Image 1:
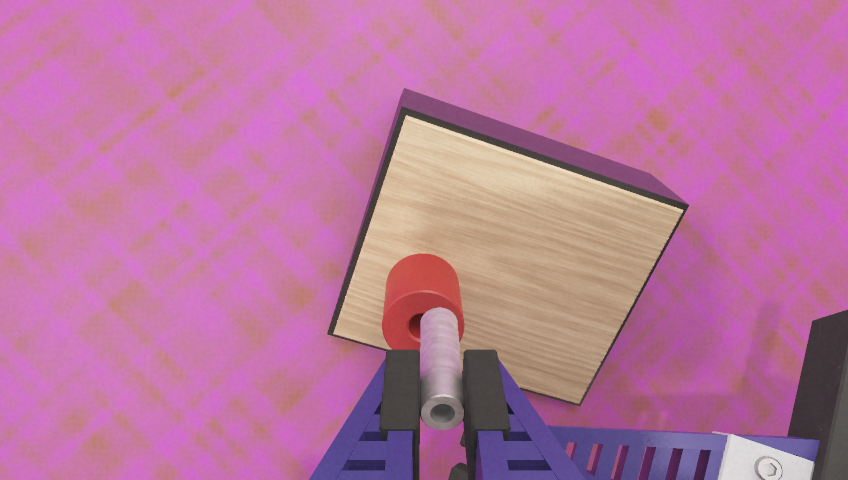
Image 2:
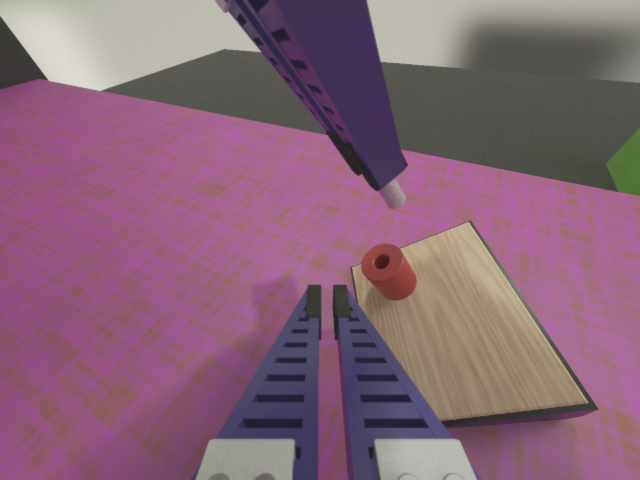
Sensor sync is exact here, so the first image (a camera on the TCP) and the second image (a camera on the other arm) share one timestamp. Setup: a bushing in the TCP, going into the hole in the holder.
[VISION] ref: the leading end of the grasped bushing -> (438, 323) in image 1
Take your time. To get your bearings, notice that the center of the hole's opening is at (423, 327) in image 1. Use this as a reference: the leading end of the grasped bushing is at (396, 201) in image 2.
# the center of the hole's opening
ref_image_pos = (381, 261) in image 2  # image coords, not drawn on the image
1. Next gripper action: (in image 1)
Swing the bushing's tail end 3 degrees nearer to the camera, pivoting on its tip. Shift the bushing 3.4 mm to the left and 17.7 mm further from the camera. Then push it straight in.
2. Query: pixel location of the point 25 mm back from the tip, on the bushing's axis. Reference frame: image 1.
(442, 412)
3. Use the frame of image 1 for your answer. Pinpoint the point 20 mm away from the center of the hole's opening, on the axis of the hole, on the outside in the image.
(424, 375)
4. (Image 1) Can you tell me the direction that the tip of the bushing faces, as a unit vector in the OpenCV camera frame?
[0.00, -0.43, 0.90]
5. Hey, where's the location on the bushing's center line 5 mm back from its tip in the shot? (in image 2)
(391, 192)
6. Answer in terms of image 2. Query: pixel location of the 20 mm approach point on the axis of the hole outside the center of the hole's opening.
(363, 237)
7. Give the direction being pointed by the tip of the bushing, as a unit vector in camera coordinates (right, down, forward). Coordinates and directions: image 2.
[0.57, 0.52, 0.64]
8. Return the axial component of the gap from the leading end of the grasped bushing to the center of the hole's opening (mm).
28.0 mm
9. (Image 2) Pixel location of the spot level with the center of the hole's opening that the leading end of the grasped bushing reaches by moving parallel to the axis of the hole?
(416, 241)
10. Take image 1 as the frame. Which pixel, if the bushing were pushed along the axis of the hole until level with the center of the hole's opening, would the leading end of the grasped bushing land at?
(435, 262)
